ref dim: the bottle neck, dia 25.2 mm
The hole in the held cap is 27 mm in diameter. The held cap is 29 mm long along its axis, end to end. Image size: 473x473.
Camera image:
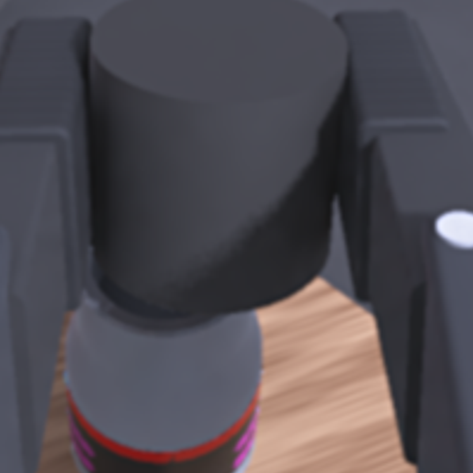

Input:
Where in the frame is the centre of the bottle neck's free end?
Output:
(165,255)
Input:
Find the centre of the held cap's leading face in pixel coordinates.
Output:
(210,235)
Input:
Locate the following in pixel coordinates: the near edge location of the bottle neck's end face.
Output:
(162,331)
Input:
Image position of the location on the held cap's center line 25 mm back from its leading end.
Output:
(218,64)
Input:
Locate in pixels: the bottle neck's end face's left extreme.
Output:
(77,254)
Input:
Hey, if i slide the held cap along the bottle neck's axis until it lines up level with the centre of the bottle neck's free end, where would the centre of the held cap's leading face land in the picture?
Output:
(208,285)
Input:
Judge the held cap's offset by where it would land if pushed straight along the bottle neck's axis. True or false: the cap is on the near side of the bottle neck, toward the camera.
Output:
True
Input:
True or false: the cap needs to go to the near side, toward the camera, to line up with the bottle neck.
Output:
False
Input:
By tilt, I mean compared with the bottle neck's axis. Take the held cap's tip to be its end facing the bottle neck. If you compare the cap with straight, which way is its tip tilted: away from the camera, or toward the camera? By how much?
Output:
Toward the camera, 14 degrees
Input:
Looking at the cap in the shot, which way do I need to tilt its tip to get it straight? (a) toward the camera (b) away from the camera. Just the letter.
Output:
b
